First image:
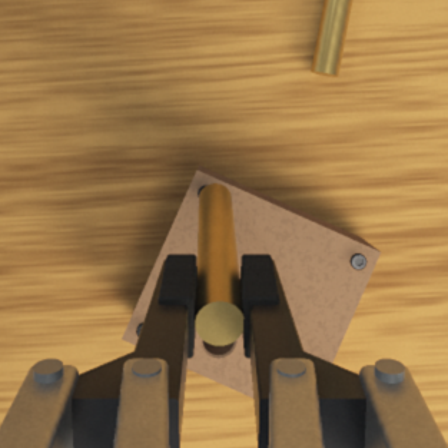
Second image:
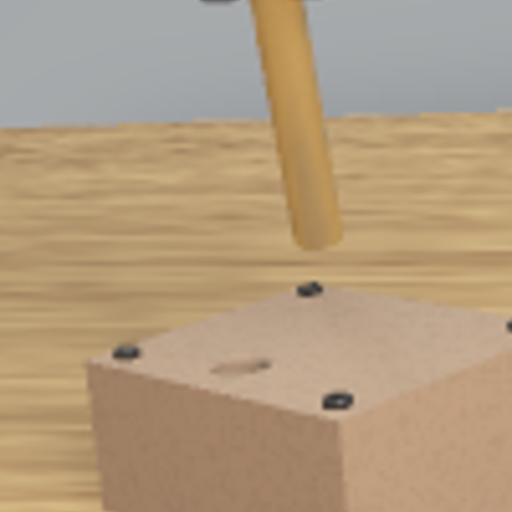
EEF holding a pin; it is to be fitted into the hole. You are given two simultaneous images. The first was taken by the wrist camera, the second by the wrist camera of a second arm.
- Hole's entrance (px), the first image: (218,339)
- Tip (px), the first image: (215,199)
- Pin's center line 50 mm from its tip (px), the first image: (218,276)
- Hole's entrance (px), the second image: (239,365)
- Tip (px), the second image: (319,238)
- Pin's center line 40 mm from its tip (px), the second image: (284,45)
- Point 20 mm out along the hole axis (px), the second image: (228,252)
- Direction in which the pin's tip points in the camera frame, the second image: [0.16, 0.84, 0.51]
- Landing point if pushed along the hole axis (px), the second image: (324,294)
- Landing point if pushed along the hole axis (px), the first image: (215,195)

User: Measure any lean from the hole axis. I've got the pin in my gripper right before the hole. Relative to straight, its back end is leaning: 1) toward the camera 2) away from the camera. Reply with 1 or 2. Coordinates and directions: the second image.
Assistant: 1

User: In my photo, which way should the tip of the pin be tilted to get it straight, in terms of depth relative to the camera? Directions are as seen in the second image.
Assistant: Toward the camera

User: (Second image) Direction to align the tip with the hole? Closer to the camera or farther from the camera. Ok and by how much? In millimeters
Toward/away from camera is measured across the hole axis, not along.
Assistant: Closer, 42 mm

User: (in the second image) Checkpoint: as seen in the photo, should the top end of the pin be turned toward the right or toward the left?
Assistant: right

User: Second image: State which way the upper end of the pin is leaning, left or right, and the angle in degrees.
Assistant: Left, 5 degrees

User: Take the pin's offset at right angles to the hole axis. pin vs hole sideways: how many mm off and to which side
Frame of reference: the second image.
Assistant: 17 mm, right

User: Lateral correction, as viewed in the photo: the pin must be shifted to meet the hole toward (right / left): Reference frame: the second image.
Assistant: Left
